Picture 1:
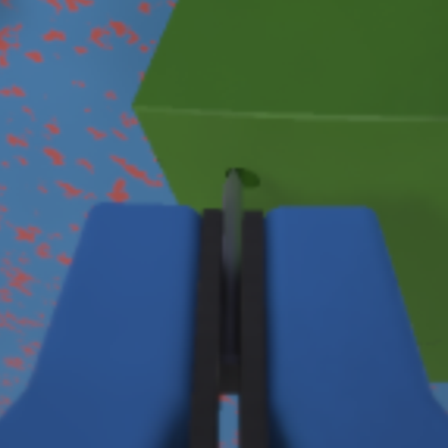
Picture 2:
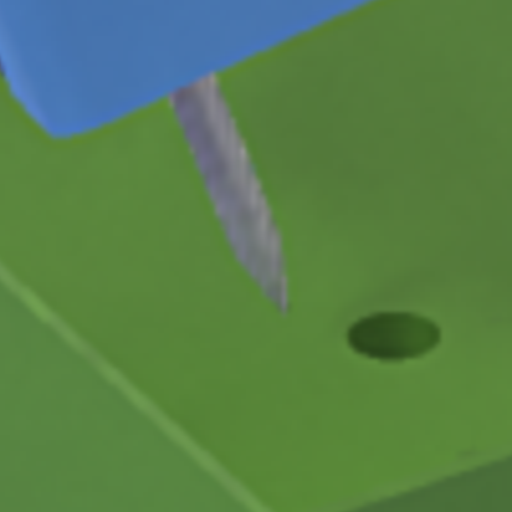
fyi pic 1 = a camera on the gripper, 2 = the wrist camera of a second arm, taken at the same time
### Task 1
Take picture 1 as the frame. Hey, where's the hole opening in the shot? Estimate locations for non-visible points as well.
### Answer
(242, 178)
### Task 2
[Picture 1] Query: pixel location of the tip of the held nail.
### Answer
(233, 169)
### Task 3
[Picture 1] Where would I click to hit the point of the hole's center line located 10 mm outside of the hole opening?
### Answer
(215, 260)
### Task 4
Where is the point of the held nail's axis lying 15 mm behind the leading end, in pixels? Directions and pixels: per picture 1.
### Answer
(231, 278)
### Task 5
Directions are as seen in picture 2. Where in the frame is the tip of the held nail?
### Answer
(285, 312)
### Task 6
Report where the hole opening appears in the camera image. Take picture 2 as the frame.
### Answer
(393, 336)
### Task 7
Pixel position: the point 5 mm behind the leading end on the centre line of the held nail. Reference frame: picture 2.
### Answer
(235, 191)
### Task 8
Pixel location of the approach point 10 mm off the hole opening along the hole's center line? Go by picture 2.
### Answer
(387, 94)
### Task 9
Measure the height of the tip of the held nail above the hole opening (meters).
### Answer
0.002
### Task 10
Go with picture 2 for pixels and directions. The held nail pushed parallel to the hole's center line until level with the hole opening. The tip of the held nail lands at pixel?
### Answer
(287, 360)
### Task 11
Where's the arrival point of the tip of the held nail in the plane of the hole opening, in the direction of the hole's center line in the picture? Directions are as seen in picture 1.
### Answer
(238, 153)
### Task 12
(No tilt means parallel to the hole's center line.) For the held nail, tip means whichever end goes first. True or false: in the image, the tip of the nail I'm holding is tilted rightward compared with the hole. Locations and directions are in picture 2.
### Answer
True
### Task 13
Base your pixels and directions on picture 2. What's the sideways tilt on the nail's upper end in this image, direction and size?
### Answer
Left, 19°
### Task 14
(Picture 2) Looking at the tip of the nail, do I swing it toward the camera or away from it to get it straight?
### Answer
Away
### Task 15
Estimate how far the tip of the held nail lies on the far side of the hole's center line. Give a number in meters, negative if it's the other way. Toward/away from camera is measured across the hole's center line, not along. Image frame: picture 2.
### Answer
-0.002
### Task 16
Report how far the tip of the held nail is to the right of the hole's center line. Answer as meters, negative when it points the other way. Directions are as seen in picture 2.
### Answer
-0.004
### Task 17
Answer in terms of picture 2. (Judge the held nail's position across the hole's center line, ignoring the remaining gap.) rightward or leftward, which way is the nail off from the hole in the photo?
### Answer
leftward
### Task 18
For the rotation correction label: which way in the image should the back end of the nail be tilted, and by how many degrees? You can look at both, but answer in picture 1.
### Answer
Left, 11°
